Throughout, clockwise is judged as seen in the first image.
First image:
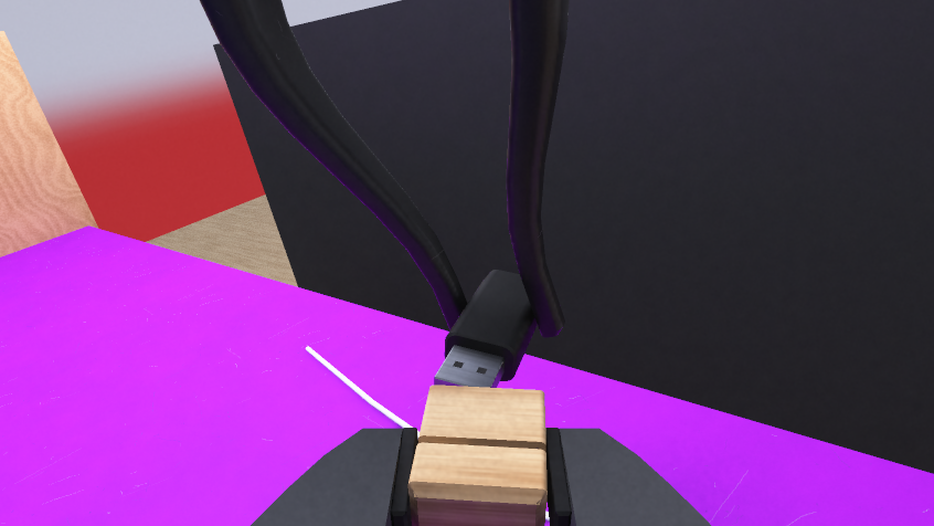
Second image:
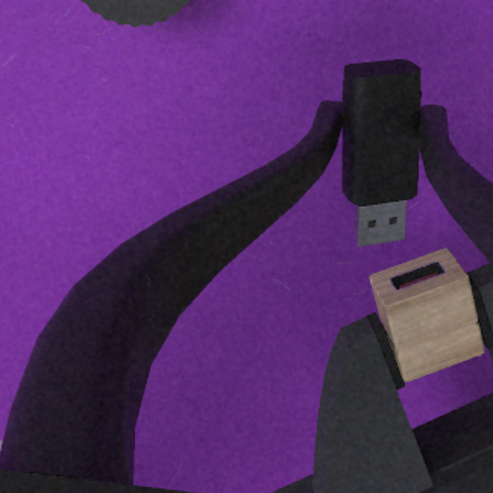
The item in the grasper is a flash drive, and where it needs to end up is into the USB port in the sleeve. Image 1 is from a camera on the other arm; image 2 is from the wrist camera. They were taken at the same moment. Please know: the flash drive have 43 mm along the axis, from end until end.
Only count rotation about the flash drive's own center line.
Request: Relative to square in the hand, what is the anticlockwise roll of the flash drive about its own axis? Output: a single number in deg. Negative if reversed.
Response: -24
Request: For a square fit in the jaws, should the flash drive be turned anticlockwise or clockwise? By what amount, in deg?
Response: anticlockwise, 24 deg
